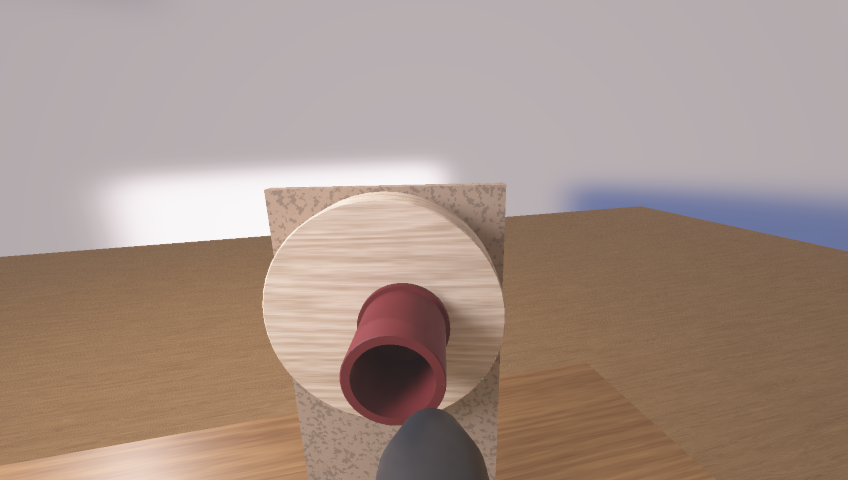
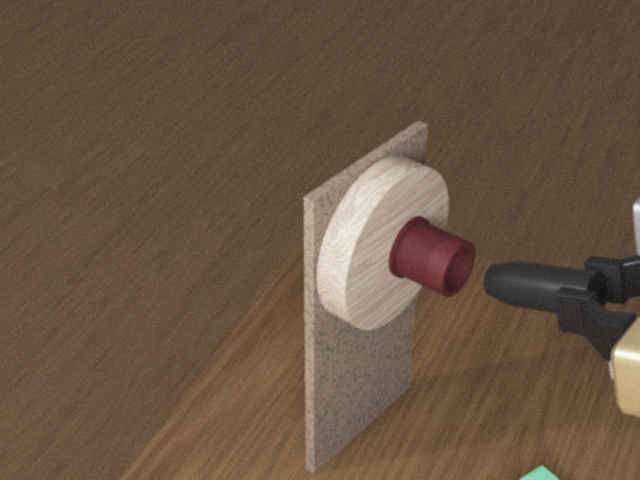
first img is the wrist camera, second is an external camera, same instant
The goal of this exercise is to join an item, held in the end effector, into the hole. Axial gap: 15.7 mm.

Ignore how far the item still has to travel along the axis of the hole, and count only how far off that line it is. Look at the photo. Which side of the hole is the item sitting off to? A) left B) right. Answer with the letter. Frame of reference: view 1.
B

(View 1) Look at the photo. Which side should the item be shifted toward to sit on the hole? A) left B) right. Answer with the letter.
A

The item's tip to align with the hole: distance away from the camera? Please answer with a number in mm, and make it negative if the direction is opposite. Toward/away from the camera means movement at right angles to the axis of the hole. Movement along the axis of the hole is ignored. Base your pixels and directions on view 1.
-6

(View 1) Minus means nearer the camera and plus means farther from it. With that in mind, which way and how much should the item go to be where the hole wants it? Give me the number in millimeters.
-6 mm

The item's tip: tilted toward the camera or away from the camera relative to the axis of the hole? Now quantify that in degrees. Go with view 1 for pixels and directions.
17° away

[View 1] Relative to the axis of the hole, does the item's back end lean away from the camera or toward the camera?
toward
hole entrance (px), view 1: (392, 382)
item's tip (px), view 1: (431, 440)
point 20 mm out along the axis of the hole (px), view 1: (383, 429)
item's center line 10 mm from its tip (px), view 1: (431, 460)
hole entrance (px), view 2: (459, 270)
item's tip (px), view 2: (492, 279)
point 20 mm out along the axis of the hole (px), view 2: (487, 283)
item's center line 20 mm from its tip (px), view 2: (520, 284)
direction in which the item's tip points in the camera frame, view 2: [-0.77, -0.11, 0.63]
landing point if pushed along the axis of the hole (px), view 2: (470, 269)
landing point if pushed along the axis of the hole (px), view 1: (432, 402)
